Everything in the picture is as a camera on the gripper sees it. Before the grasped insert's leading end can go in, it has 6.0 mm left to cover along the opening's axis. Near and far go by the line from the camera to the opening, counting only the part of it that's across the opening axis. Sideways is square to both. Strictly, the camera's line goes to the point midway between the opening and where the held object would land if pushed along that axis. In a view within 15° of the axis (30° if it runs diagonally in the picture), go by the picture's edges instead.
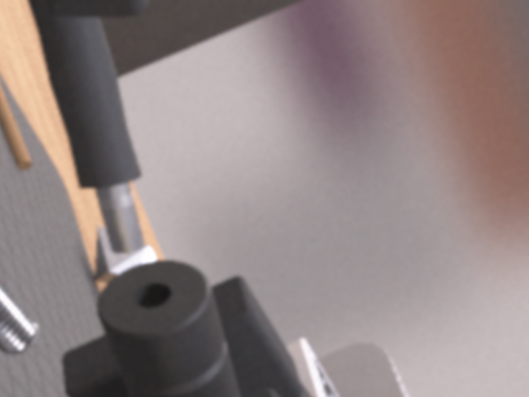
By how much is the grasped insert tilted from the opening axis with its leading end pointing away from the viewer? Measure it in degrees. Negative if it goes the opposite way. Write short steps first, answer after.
If it were straight, the grasped insert would be seen about 52° from end-on
It's seen about 76° from end-on
Its back end leans 76 - 52 = 24° away from the viewer, so its leading end points toward the viewer
Answer: -24
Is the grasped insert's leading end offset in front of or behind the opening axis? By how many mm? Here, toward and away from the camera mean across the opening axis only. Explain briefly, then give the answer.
Leading end at [128, 248], opening at [152, 295]
Gap along the axis ≈ 6.0 mm
Pushed straight in, it lands at [143, 291]
Its miss has a component of 6.1 px away from the viewer
Scale that way ≈ 6.04 px/mm
Offset = 6.1 / 6.04 = 1.0 mm
Answer: 1.0 mm behind
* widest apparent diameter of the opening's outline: 38 px
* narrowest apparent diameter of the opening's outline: 24 px
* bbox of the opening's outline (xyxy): [134, 282, 171, 308]
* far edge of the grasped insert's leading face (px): [127, 244]
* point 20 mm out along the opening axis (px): [100, 136]
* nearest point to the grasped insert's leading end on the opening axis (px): [138, 252]
